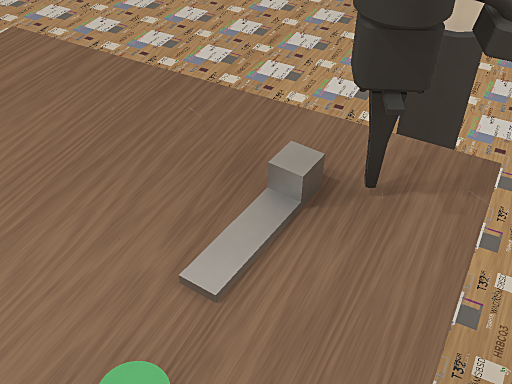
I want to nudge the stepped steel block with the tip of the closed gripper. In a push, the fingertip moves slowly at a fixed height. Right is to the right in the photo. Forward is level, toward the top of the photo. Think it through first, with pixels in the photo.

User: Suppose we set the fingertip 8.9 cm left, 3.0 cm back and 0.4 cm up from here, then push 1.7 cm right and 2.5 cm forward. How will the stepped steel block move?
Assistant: Center of mass: (274, 202)
Path: (272, 202) to (290, 183)
The line of the push goes through the center of mass.
That leaves almost no lever to turn it.
Answer: It slides along with almost no turn.
